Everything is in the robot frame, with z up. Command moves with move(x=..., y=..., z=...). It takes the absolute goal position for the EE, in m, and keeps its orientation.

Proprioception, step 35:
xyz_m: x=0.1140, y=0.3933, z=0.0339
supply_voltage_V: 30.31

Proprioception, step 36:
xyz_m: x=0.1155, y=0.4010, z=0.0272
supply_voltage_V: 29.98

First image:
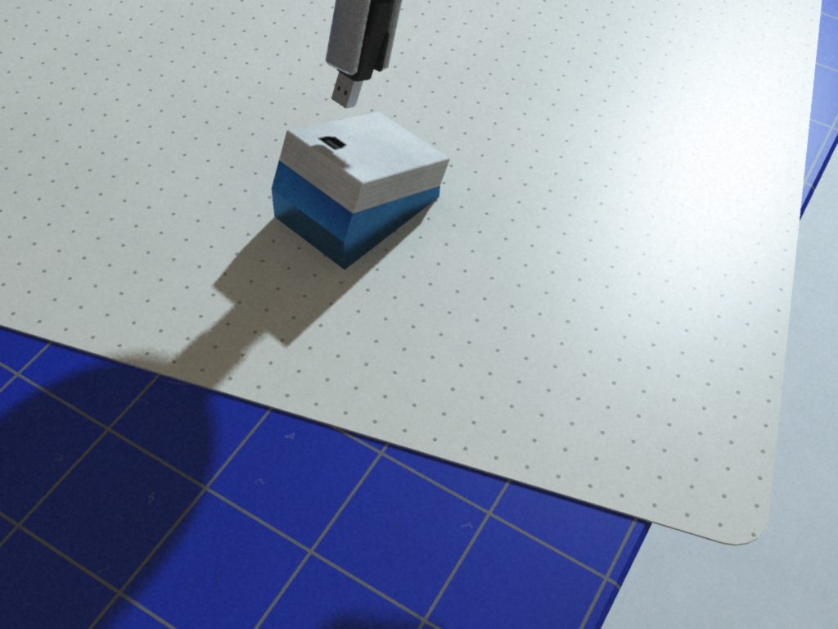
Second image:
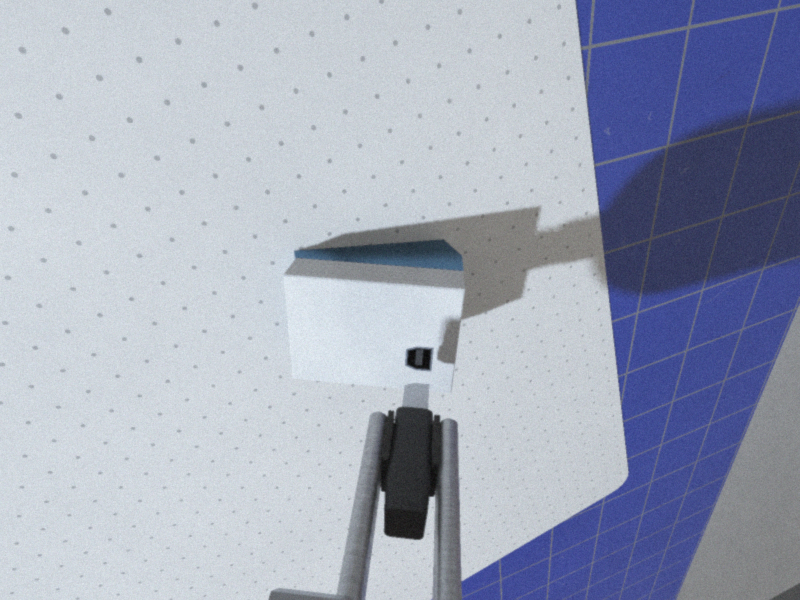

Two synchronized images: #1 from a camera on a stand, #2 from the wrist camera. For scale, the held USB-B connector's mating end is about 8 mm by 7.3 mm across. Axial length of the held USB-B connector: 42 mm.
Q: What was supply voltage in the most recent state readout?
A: 29.98 V
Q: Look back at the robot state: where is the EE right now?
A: x=0.1155, y=0.4010, z=0.0272
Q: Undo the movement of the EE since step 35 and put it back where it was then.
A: move(x=0.1140, y=0.3933, z=0.0339)
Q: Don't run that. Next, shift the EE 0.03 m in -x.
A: move(x=0.0855, y=0.4010, z=0.0272)
